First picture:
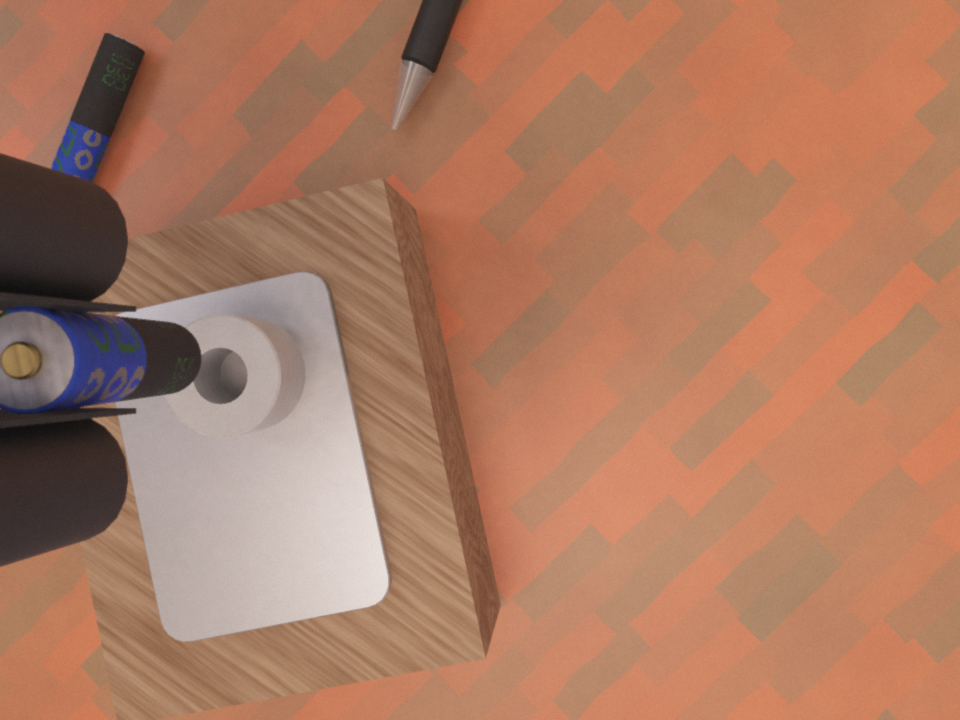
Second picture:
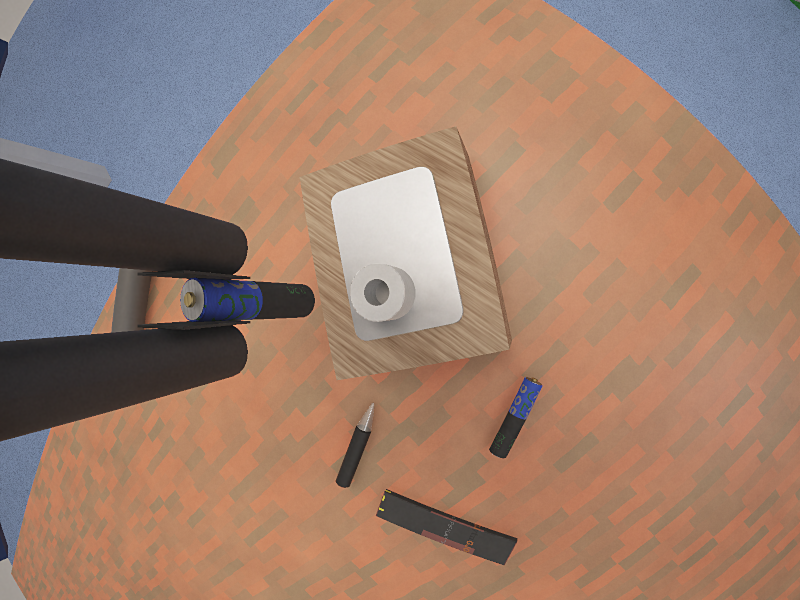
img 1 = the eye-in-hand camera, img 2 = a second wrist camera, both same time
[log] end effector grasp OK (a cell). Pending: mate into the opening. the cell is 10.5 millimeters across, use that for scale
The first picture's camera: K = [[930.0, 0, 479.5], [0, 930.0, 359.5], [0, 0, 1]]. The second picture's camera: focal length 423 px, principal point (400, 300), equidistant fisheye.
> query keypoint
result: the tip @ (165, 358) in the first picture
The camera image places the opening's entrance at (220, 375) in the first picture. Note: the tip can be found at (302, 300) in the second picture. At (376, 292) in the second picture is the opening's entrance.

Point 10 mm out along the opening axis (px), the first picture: (199, 377)
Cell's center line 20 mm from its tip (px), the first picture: (115, 358)
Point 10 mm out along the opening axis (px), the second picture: (367, 291)
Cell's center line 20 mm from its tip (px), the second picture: (259, 300)
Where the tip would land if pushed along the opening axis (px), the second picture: (355, 301)
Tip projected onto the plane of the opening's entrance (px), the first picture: (265, 357)
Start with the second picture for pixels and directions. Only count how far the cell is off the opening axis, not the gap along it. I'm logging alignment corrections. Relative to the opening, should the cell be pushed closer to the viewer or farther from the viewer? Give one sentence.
It should be pushed closer to the viewer.
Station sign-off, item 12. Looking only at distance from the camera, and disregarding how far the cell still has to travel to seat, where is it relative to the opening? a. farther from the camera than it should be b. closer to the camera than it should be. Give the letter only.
a
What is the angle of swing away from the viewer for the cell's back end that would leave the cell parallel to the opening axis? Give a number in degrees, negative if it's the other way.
-7
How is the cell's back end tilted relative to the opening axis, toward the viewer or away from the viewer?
Away
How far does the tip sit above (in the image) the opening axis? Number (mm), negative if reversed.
-4
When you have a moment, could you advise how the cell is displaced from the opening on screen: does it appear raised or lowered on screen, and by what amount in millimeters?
Lowered, 4 mm
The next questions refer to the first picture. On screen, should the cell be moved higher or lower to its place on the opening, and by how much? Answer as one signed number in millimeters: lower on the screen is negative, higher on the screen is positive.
-3 mm
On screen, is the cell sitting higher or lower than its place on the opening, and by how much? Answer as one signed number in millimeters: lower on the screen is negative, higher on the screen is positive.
+3 mm
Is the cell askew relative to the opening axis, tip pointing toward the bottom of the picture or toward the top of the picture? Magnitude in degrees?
0°
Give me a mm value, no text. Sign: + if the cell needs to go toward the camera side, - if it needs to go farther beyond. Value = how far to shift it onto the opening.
-9
